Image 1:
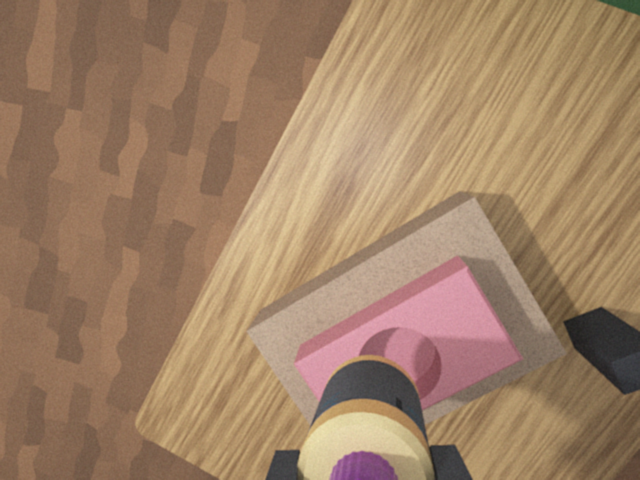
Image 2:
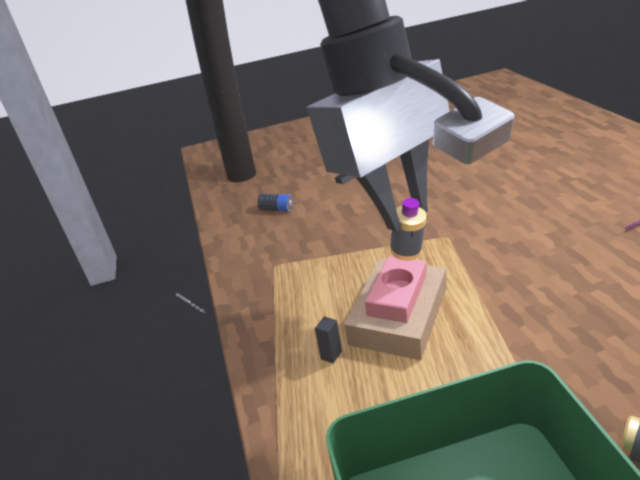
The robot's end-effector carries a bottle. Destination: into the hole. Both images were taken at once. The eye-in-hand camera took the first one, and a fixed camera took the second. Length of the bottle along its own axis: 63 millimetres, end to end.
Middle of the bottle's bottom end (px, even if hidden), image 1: [371, 400]

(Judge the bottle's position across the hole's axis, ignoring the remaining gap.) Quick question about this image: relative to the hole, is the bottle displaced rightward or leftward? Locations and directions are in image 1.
It's displaced leftward.

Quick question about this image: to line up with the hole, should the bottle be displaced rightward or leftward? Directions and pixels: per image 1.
It should be displaced rightward.

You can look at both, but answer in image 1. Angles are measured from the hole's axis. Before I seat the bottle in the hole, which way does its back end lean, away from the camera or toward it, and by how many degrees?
Toward the camera, by 8.7 degrees.
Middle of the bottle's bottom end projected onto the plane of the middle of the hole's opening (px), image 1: [370, 361]
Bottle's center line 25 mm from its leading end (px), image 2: [407, 233]
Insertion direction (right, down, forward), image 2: [0.14, 0.82, 0.55]
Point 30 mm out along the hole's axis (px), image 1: [405, 407]
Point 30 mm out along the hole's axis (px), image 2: [395, 255]

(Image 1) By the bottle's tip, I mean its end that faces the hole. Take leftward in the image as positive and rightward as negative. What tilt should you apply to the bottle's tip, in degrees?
1.8°
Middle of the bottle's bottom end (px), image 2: [405, 251]
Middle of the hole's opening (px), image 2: [397, 278]

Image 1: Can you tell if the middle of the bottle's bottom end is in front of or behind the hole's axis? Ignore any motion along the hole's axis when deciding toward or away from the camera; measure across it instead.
In front

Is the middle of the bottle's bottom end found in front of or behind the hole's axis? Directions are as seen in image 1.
In front
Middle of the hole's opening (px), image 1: [399, 366]
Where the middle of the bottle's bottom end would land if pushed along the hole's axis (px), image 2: [406, 274]
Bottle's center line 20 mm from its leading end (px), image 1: [369, 426]
